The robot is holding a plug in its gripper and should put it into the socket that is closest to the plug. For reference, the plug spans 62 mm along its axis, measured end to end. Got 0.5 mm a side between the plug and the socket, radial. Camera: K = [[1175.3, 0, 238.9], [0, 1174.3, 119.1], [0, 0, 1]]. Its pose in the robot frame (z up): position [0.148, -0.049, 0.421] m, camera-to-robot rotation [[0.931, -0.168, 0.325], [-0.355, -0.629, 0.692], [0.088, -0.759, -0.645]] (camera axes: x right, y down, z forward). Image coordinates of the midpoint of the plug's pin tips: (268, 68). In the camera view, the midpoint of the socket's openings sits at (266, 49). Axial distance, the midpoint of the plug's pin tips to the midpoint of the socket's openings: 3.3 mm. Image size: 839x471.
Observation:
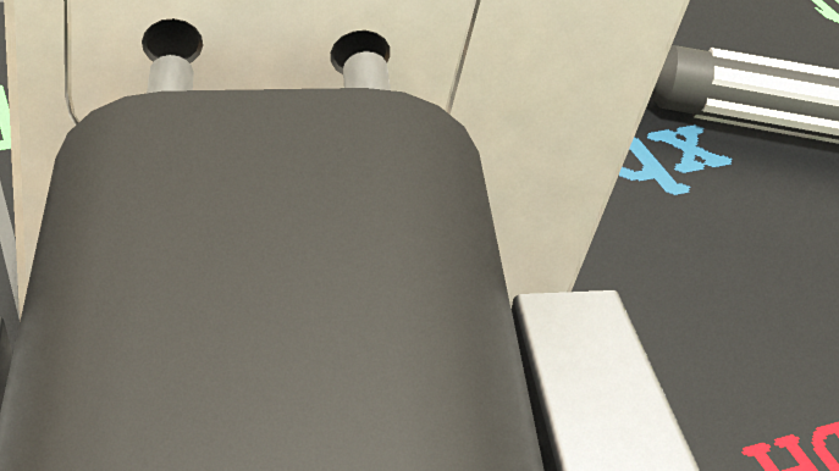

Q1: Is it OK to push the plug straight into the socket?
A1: Not yet. Swing the plug's back end 2.4° to the right, pivoting on its tip. Twist it 7.3° clockwise, as seen from its back end. Then slide it straight in.
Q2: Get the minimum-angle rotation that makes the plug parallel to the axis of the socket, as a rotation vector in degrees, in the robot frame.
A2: [1, 0, 3]
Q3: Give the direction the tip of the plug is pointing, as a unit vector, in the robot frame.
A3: [0.38, 0.93, -0.01]
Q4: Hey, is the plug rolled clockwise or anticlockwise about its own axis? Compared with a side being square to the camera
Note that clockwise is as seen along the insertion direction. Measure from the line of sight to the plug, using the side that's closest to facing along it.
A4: Anticlockwise
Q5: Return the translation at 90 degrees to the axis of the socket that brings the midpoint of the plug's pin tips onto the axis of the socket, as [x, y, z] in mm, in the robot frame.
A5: [0.0, 0.0, -0.1]
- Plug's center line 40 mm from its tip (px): (266, 403)
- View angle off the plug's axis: 37.2°
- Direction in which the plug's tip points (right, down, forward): [0.02, -0.64, 0.77]
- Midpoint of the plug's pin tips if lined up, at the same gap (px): (268, 69)
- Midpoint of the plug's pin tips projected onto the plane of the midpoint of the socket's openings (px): (266, 48)
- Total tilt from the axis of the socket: 2.6°
